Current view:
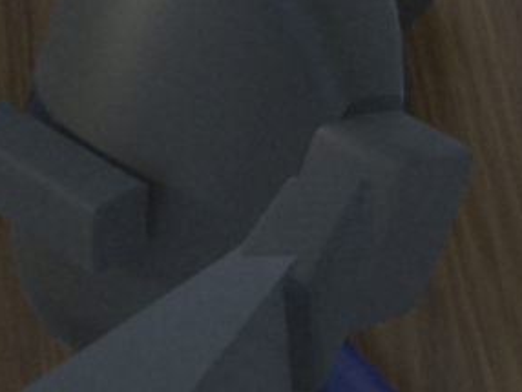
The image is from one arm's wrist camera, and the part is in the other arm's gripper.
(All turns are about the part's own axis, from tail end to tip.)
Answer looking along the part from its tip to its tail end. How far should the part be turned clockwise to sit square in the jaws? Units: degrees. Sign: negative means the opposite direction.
-21
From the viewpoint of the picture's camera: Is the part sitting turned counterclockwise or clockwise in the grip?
clockwise
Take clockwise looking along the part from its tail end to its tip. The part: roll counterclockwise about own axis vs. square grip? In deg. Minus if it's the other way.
21
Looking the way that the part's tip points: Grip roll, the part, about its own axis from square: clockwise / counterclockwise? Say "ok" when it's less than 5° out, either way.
counterclockwise
